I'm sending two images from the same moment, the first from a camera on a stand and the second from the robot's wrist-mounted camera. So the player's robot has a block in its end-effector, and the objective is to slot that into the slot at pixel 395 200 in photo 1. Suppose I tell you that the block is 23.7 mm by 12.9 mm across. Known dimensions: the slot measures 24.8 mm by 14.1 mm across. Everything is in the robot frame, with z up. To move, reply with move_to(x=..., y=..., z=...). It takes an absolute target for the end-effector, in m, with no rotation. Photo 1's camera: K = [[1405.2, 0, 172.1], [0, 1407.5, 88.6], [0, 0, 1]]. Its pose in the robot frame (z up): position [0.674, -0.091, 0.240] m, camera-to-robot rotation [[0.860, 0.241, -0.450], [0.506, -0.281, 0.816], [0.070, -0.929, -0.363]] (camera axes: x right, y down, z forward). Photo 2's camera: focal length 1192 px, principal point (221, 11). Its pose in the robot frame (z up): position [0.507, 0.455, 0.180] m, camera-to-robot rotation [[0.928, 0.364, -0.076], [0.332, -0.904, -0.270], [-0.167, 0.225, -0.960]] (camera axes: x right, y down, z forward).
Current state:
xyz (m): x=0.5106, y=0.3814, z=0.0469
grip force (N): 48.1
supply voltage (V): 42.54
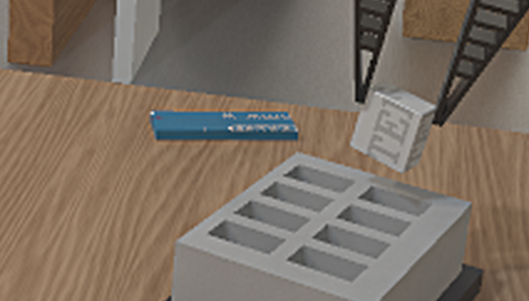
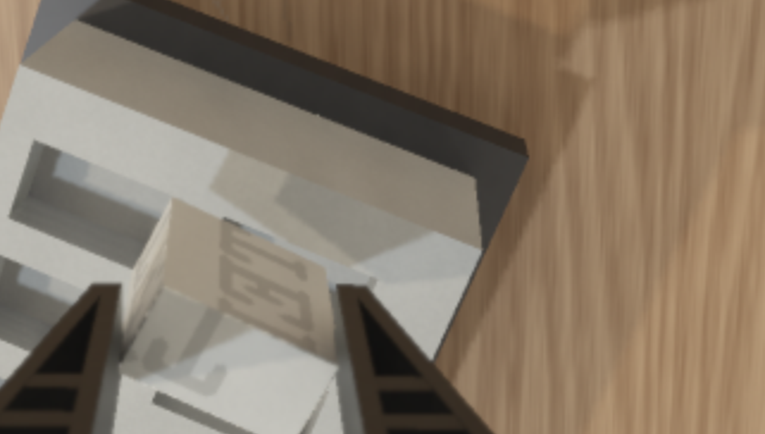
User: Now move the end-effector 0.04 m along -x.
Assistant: move_to(x=0.4706, y=0.3814, z=0.0469)
